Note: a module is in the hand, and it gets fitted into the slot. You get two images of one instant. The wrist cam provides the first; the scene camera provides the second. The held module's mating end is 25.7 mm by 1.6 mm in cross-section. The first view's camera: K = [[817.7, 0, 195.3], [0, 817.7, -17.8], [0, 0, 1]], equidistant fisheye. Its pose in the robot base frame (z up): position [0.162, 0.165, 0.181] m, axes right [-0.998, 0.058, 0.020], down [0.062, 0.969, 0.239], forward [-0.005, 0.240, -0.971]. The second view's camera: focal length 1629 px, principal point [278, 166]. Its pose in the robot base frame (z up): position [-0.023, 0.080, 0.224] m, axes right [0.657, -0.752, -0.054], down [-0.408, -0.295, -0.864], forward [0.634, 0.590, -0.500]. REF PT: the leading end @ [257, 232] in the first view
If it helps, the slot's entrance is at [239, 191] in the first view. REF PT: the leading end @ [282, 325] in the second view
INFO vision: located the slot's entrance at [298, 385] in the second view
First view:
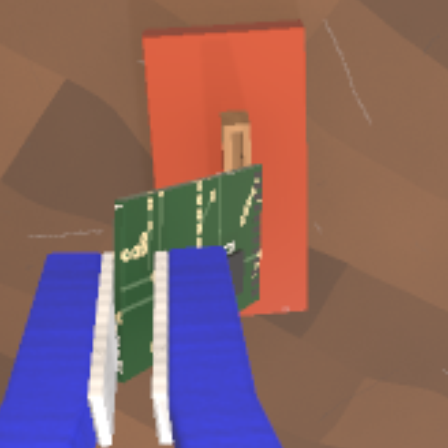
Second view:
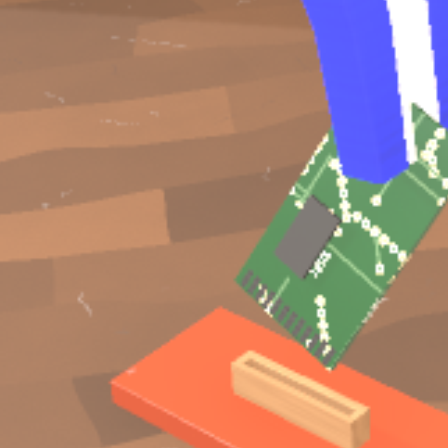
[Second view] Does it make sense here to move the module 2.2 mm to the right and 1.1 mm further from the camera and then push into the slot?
Not yet. Tilt the module's back end 33° to the left and 7° nearer to the camera, pivoting on its leading end. Then make that move, and push it straight in.
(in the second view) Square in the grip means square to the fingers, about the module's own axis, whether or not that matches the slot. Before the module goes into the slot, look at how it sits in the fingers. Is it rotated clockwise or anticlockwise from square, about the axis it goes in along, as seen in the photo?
It's rotated clockwise from square.
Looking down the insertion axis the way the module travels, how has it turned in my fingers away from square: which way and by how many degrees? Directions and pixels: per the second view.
Clockwise, 5 degrees
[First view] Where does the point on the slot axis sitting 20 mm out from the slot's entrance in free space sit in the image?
[246, 244]
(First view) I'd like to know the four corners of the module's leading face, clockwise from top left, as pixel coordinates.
[255, 163], [263, 164], [259, 299], [251, 298]
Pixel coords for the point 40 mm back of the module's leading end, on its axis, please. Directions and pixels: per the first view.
[147, 281]
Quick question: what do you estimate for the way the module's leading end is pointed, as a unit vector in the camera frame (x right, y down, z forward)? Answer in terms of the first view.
[0.45, 0.10, 0.89]
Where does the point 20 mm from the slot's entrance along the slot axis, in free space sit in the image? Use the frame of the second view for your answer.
[293, 297]
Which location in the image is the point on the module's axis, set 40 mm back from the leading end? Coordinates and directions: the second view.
[398, 147]
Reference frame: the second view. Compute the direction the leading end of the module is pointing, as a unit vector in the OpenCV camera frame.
[-0.50, 0.80, 0.33]
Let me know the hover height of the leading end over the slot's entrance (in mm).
14.7 mm
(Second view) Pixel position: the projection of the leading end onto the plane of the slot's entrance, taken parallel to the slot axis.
[287, 389]
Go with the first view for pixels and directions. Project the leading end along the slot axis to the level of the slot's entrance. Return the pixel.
[250, 194]
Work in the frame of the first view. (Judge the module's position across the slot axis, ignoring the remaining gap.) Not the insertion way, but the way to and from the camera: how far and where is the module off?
1.1 mm too far from the camera
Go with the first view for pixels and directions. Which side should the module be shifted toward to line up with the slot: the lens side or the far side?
the lens side
